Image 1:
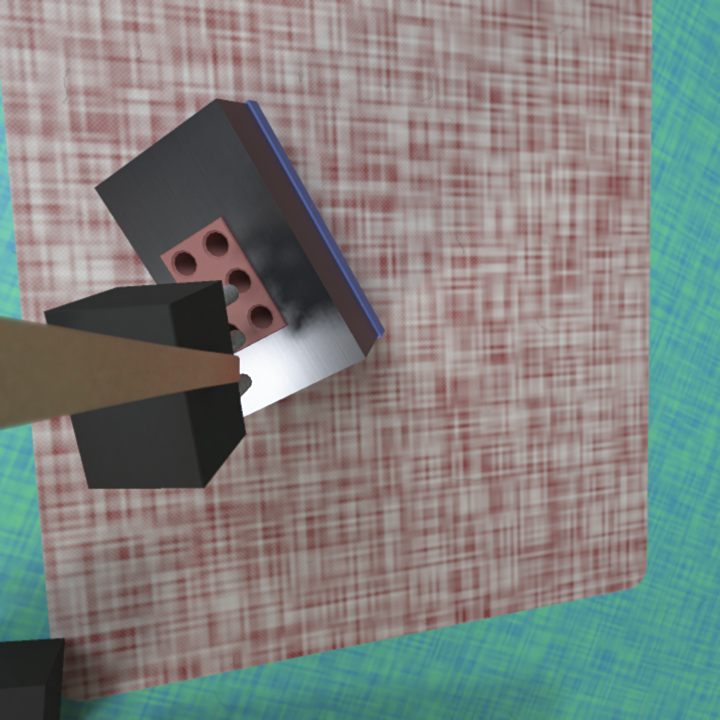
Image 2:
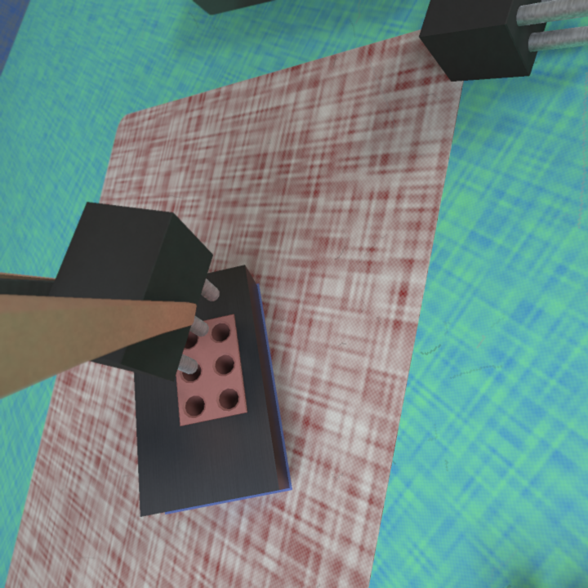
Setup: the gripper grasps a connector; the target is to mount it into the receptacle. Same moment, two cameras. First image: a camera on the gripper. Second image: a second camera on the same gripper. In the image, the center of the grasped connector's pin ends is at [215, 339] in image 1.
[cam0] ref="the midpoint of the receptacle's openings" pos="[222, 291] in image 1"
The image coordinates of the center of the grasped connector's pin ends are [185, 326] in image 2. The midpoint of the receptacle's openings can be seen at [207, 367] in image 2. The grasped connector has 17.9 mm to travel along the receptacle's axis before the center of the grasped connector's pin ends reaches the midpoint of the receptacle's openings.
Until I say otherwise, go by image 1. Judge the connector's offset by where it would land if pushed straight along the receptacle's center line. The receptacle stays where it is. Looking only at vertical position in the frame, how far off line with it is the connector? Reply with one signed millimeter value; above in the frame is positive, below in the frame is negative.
-8.5 mm
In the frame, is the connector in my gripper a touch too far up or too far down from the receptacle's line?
down
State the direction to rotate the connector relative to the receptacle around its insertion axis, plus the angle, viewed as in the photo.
counterclockwise, 24.4°
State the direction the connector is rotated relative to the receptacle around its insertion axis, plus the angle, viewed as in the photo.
clockwise, 24.4°
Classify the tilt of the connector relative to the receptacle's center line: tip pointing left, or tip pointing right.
Left
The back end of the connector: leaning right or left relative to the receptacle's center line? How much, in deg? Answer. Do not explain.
3.5° right
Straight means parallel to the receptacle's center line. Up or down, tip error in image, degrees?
Down 2.9°
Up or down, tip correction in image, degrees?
Up 2.9°
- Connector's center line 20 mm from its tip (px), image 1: [182, 362]
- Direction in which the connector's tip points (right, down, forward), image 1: [0.14, -0.30, 0.94]
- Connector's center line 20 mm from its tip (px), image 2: [154, 307]
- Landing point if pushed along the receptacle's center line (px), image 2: [203, 340]
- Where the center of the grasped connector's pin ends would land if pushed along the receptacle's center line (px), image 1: [242, 320]
